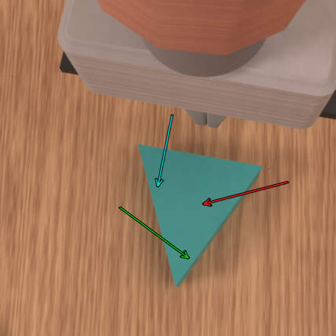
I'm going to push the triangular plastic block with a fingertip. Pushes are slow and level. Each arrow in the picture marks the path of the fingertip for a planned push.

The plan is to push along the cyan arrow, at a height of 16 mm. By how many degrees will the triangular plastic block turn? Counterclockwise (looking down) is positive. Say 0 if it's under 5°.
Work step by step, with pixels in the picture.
The push goes from (172, 115) to (157, 185).
In the picture, it goes mostly down.
The center of mass is at (193, 202).
The push's line passes left of the center of mass.
Pushing down, left of the center of mass, turns it counterclockwise.
Answer: 21
